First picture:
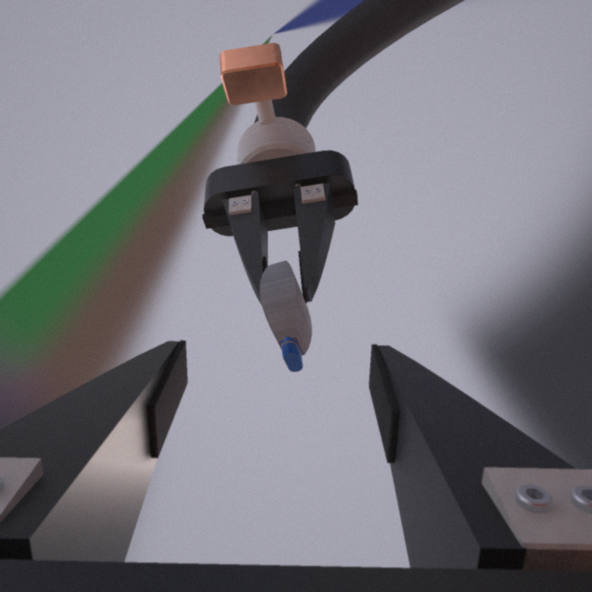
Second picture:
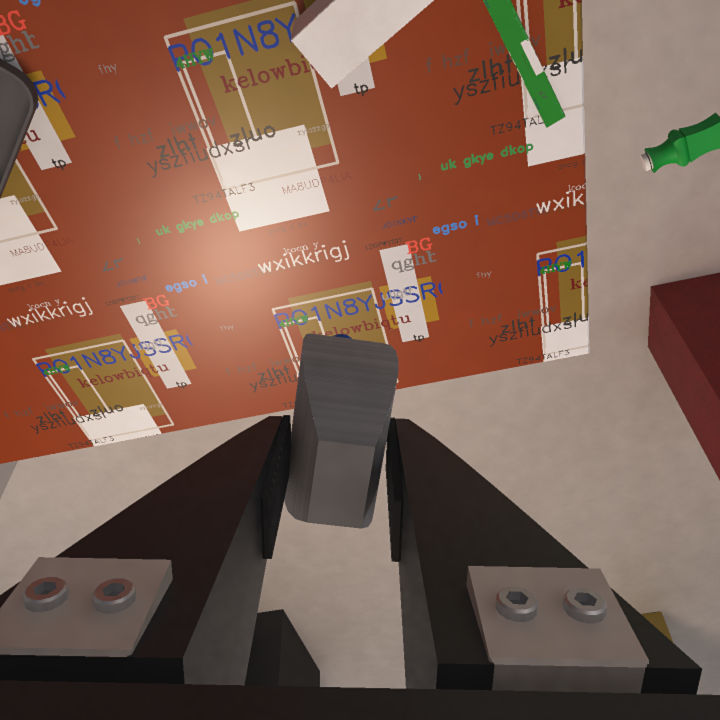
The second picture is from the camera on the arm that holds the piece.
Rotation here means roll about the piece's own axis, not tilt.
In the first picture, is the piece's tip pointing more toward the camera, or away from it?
Toward
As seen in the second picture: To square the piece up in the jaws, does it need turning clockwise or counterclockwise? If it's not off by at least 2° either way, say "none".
Counterclockwise
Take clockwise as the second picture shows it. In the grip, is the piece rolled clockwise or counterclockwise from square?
Clockwise
